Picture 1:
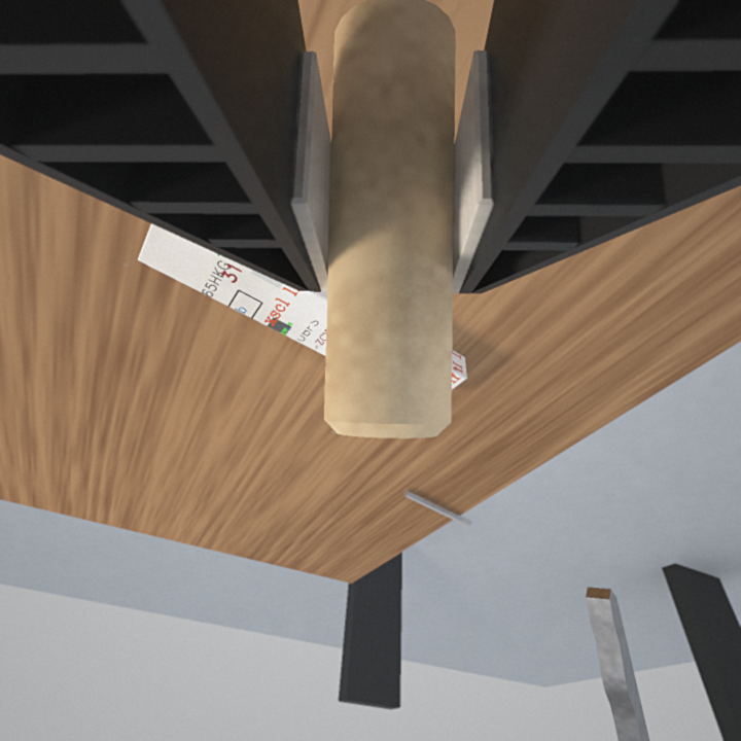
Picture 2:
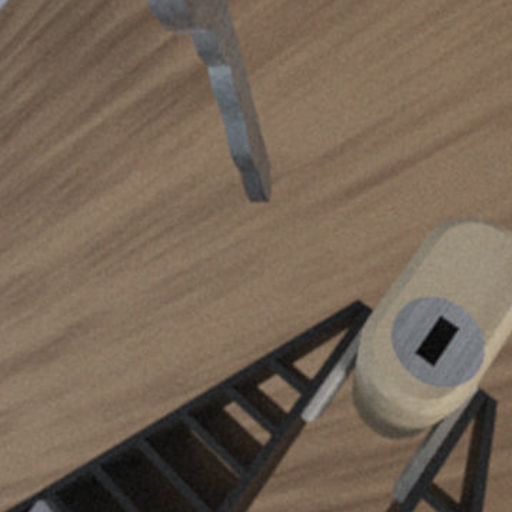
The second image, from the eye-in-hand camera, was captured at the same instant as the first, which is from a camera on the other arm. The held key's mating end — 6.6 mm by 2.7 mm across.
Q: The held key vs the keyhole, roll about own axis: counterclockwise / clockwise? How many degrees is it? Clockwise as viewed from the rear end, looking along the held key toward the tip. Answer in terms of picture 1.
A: Counterclockwise, 30.4°
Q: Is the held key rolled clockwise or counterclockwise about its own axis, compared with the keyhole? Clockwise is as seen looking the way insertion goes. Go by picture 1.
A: Counterclockwise
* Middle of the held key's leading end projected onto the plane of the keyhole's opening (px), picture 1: x=597, y=438
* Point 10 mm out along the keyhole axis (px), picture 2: x=447, y=325
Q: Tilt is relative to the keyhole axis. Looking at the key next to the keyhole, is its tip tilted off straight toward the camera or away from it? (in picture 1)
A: Its tip is tilted off toward the camera.
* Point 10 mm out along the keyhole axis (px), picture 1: x=377, y=507
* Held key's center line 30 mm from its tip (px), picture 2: x=209, y=17
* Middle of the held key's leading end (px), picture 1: x=598, y=593
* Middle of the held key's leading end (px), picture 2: x=260, y=197
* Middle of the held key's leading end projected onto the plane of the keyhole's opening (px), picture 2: x=271, y=241
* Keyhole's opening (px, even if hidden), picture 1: x=378, y=431
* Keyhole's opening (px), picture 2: x=437, y=340
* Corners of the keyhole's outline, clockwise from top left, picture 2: x=440, y=314, x=460, y=328, x=433, y=367, x=414, y=352
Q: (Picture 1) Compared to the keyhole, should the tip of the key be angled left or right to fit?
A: Right.
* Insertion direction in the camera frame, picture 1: [0.02, -1.00, 0.05]
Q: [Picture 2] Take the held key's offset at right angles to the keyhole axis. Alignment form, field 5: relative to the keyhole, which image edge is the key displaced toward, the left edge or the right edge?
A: Left edge
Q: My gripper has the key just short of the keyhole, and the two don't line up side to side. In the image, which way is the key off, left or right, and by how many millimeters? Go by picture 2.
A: Left, 25 mm
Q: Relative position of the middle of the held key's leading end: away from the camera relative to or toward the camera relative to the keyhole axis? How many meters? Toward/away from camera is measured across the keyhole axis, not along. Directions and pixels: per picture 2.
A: Away, 0.011 m
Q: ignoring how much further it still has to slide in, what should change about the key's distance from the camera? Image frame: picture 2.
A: make it closer
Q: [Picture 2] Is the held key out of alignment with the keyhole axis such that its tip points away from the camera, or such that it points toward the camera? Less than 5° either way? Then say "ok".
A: Toward
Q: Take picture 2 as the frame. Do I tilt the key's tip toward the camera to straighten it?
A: No.
